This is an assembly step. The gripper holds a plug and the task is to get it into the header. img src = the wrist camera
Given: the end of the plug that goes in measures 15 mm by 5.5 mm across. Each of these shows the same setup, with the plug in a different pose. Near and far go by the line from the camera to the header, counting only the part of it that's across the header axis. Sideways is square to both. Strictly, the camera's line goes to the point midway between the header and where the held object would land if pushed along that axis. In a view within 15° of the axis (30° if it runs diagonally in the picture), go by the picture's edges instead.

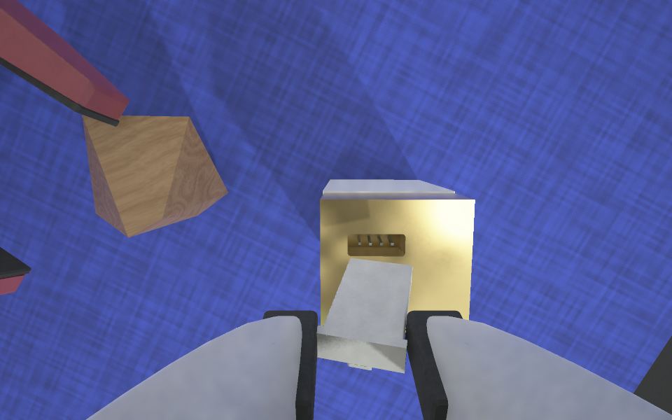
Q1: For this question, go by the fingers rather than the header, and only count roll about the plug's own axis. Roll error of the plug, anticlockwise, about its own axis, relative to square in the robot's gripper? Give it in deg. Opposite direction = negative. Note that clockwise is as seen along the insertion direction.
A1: 1.1
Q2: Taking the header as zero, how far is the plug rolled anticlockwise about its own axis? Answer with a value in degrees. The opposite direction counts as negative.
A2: -1.4
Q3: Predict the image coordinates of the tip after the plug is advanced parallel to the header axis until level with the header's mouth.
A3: x=376, y=257

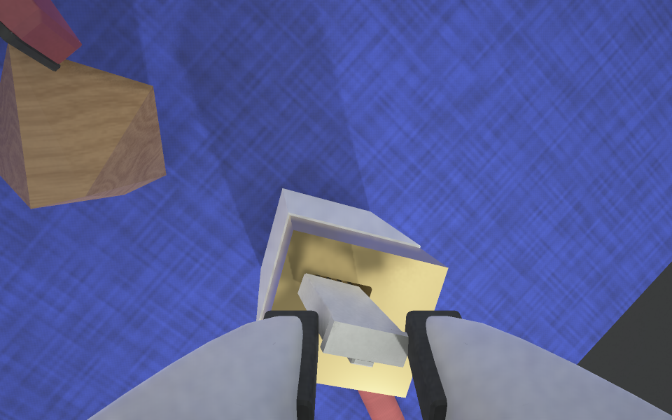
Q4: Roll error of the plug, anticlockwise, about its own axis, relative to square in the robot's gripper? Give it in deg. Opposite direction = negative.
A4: -20.2
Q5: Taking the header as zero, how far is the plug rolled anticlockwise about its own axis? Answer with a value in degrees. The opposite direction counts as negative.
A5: -3.8
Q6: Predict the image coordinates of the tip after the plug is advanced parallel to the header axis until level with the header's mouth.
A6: x=328, y=288

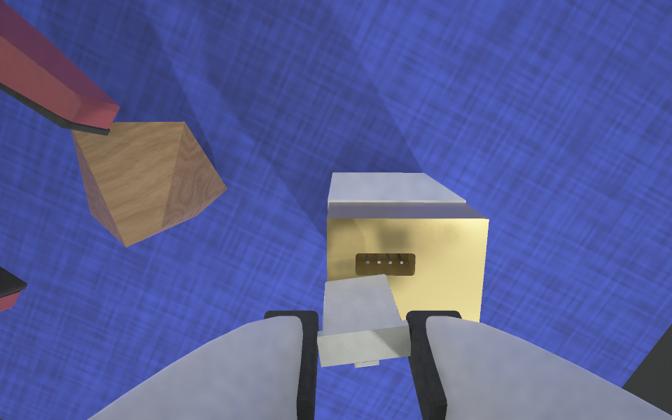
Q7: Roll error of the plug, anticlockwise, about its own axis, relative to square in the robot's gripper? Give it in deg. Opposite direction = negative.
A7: 7.9
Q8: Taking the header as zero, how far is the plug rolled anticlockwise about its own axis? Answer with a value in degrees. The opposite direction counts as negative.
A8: 7.9
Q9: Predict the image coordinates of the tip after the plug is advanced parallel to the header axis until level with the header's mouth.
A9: x=355, y=275

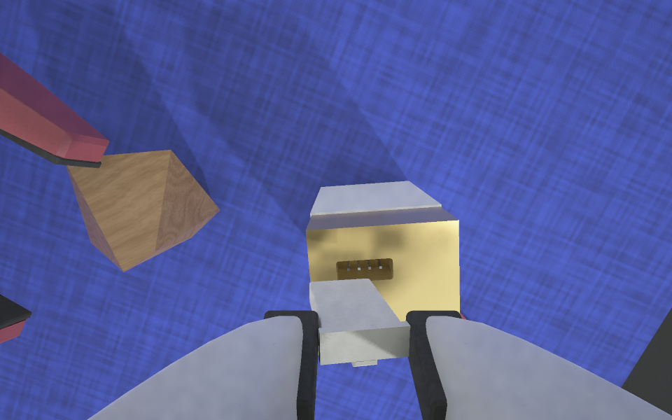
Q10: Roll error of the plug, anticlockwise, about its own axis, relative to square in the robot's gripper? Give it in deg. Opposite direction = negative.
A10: 0.1
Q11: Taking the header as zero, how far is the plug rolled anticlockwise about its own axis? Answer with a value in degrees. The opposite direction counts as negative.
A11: -4.2
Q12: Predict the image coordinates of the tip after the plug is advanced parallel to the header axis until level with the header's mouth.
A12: x=340, y=272

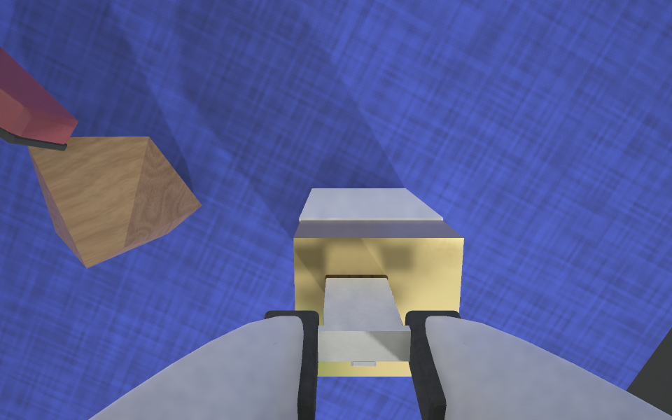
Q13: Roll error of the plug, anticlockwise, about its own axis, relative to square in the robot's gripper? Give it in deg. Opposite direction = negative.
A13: 0.0
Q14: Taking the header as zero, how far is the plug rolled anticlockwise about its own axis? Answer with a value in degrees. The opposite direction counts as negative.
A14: 0.0
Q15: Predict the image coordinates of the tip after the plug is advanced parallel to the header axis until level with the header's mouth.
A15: x=356, y=286

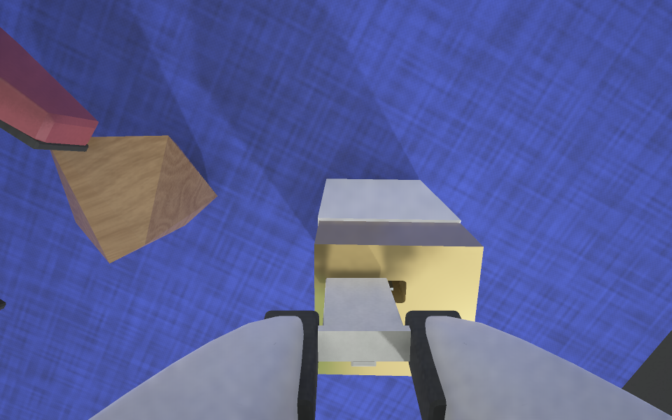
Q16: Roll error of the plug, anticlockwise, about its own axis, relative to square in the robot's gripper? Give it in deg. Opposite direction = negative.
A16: 0.0
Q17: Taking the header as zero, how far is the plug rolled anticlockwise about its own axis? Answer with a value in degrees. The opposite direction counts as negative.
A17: 0.6
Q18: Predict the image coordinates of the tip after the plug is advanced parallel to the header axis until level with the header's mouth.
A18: x=356, y=283
